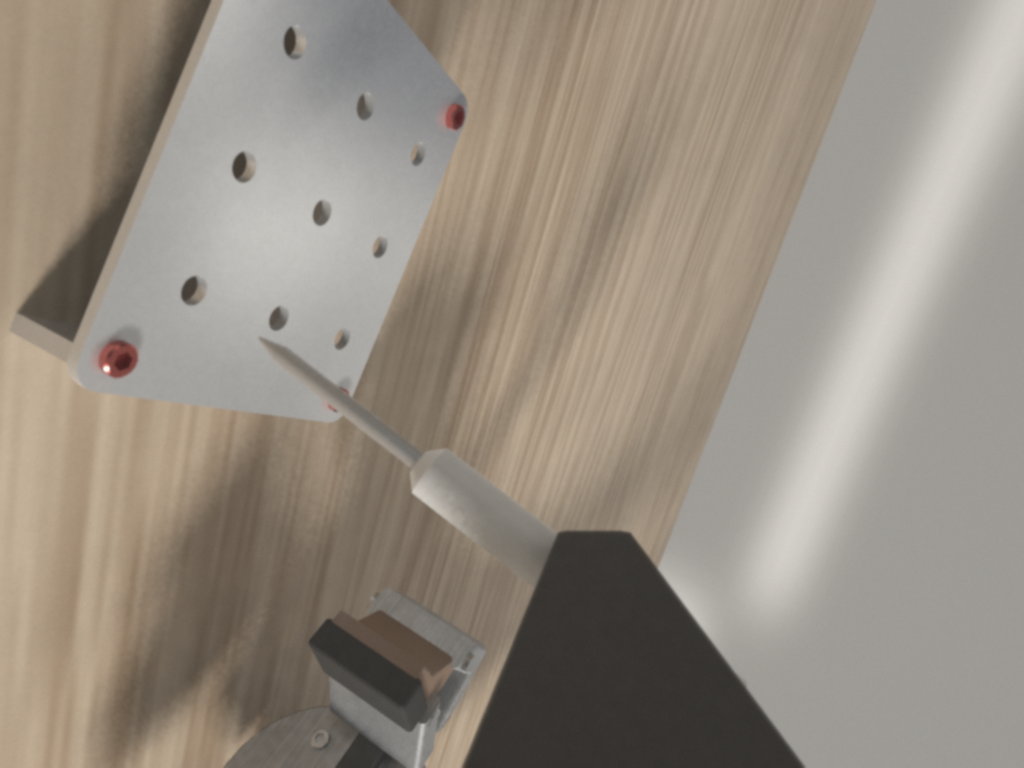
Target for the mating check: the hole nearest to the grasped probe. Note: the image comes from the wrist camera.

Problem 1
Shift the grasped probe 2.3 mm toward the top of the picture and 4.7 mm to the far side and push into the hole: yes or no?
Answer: No. Swing the grasped probe's back end 13° toward the top of the picture and 18° to the near side, pivoting on its leading end. Then make that move, and guide it straight in.
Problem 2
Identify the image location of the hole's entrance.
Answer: (194, 290)
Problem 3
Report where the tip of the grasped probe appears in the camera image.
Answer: (259, 337)
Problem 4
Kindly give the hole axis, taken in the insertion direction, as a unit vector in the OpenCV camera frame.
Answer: [-0.86, -0.36, 0.36]
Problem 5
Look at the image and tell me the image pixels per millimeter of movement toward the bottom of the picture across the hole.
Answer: 6.5
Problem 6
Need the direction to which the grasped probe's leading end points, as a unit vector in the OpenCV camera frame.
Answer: [-0.79, -0.60, 0.08]
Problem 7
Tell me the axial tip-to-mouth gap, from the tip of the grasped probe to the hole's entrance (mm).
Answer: 19.0 mm
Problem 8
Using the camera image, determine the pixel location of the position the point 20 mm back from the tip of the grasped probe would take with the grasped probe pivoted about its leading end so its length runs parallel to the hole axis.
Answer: (373, 390)
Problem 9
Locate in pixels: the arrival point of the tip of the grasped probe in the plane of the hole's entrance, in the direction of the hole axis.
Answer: (164, 293)
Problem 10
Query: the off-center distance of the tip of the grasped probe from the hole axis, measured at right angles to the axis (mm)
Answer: 5.2 mm
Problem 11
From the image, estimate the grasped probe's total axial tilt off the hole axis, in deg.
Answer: 22°
